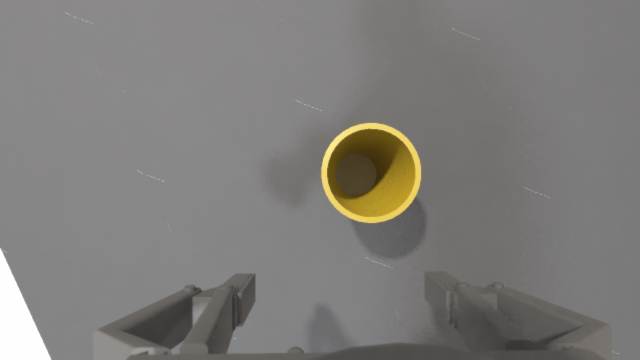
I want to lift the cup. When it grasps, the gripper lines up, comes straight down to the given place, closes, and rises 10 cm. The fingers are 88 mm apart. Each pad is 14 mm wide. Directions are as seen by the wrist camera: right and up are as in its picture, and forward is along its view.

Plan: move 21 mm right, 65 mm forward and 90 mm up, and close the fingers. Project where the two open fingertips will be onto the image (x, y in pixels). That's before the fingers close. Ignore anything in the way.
(302, 132) and (424, 131)

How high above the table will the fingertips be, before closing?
58 mm

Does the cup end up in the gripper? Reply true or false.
false
